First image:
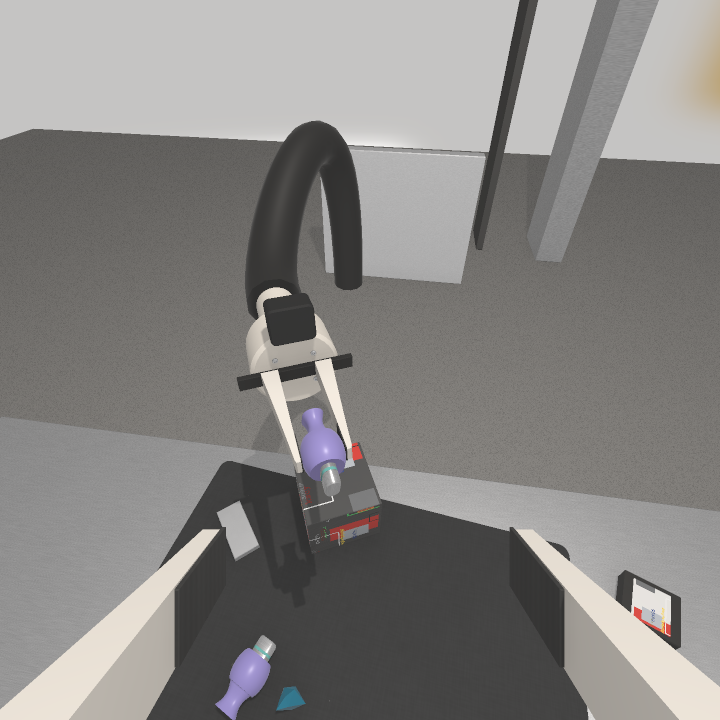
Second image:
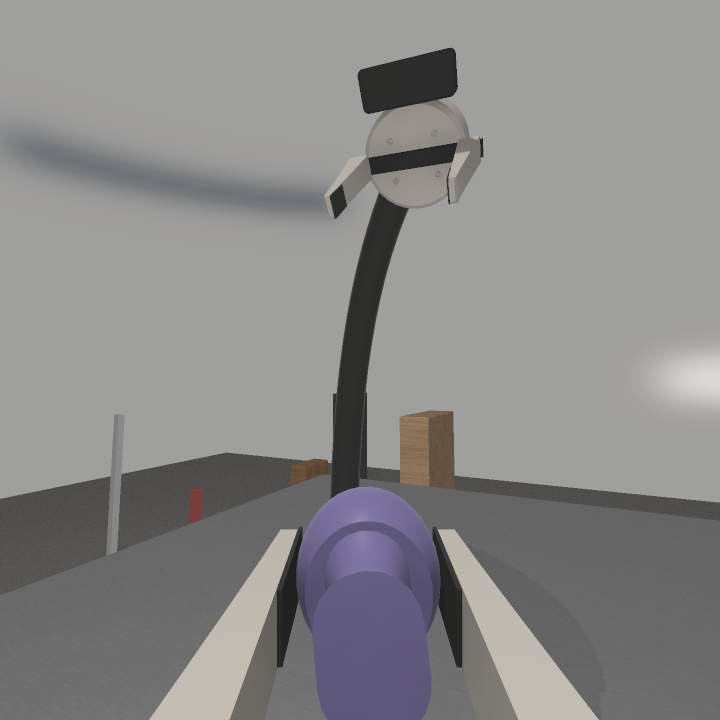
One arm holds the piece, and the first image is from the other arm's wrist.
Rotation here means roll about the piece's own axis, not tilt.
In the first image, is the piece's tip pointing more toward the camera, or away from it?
toward

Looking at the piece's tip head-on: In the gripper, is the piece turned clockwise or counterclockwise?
clockwise
